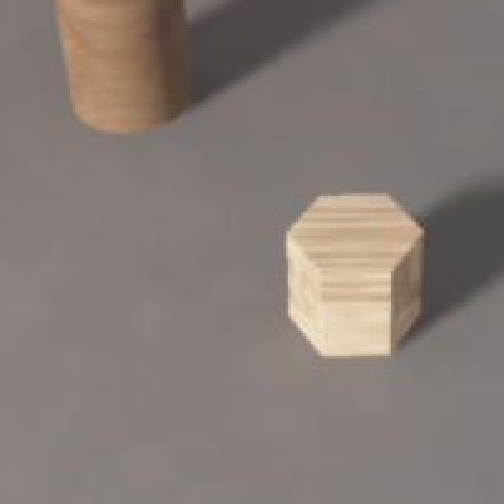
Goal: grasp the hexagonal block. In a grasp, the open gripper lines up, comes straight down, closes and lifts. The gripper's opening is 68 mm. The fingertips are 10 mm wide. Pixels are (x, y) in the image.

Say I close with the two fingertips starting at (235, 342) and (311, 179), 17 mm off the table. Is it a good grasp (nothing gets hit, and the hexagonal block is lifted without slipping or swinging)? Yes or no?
No
